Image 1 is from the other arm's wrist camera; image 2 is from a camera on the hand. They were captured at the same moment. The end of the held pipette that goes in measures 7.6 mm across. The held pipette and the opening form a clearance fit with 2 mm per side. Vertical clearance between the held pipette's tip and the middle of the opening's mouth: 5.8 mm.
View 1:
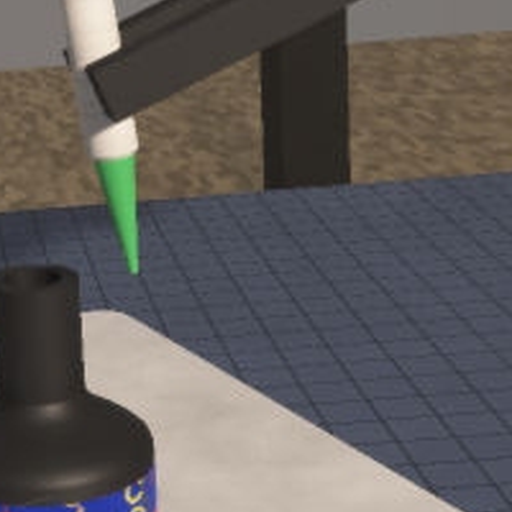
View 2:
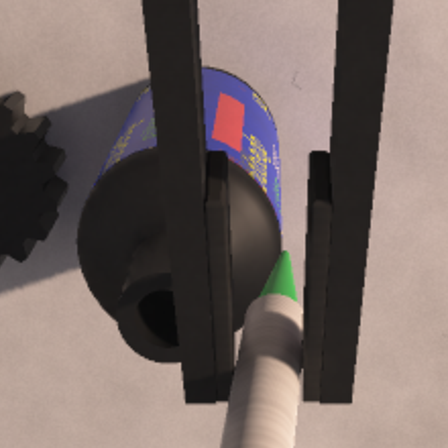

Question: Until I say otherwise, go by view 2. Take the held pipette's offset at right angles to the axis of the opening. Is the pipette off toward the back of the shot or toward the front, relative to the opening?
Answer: Toward the front
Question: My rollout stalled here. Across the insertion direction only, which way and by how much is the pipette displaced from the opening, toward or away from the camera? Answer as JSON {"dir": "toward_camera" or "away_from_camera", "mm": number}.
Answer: {"dir": "toward_camera", "mm": 17.3}
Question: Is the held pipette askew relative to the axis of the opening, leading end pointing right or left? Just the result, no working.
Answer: Right
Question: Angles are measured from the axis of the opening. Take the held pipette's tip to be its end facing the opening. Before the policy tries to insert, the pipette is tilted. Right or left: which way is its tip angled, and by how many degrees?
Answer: Right, 4 degrees
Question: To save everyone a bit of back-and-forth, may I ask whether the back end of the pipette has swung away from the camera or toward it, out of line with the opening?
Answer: Away
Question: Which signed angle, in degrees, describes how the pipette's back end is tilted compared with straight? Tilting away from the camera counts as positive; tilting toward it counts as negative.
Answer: +6°
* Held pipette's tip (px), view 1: (133, 272)
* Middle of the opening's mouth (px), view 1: (31, 278)
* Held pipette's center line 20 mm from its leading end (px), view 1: (115, 166)
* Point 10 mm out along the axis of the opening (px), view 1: (28, 228)
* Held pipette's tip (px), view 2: (285, 254)
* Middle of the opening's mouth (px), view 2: (166, 319)
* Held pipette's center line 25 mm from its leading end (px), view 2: (274, 328)
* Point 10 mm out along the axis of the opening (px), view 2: (161, 342)
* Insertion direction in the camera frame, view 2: [-0.02, -0.54, 0.84]
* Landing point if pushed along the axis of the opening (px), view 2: (284, 242)
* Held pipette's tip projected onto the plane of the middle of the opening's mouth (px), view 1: (135, 302)
